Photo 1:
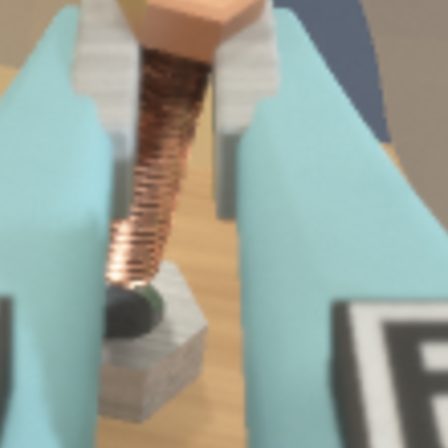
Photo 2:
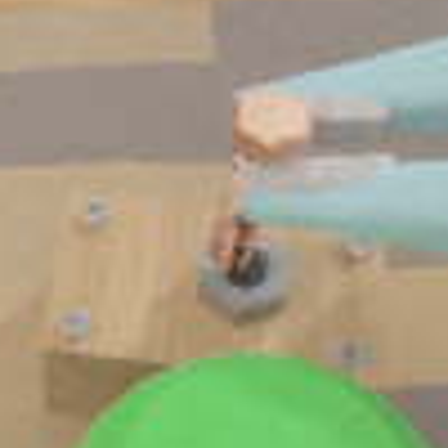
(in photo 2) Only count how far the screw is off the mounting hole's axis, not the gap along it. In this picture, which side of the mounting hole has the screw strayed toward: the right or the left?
It has strayed toward the left.
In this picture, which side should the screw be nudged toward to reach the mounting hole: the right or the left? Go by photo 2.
It should be nudged toward the right.
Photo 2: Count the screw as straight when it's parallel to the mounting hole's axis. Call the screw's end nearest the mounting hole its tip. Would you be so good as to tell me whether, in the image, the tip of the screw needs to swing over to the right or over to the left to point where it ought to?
It needs to swing 7° over to the right.
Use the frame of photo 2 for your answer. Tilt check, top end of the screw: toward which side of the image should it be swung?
Left
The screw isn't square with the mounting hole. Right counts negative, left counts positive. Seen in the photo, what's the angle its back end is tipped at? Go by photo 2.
-7°
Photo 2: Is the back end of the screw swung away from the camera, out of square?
Yes
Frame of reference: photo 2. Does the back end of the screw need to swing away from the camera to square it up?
No
